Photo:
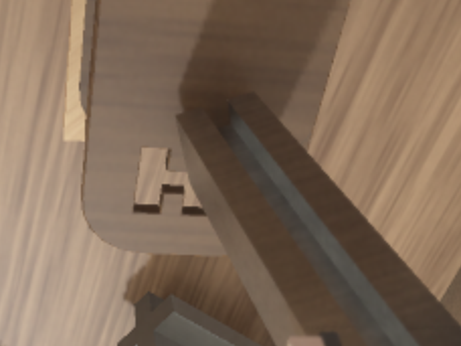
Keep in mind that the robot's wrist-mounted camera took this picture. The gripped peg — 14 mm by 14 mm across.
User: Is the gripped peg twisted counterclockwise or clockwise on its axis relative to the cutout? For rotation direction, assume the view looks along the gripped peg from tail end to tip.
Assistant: counterclockwise

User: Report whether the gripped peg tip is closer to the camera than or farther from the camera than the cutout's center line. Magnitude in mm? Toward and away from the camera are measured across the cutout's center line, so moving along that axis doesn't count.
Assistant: closer, 8.3 mm

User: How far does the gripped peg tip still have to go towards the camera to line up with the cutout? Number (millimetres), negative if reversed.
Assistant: -8.3

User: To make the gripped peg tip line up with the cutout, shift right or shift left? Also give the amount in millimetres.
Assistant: left, 9.6 mm

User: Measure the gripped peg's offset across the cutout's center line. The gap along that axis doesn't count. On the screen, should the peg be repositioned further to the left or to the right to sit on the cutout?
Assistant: It should be repositioned further to the left.

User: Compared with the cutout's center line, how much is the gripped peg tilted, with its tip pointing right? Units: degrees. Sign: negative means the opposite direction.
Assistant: -8

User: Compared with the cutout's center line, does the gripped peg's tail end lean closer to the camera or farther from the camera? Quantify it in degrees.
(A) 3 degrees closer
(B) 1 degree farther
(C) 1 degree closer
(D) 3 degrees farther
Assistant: A

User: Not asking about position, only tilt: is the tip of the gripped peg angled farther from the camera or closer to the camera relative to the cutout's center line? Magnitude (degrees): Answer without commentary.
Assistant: farther, 3 degrees
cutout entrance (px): [176, 183]
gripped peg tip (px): [220, 138]
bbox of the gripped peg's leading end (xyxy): [176, 91, 263, 183]
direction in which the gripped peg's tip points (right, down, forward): [-0.19, -0.48, 0.86]
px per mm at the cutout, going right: 5.5
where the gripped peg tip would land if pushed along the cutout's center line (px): [218, 132]
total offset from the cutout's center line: 12.7 mm
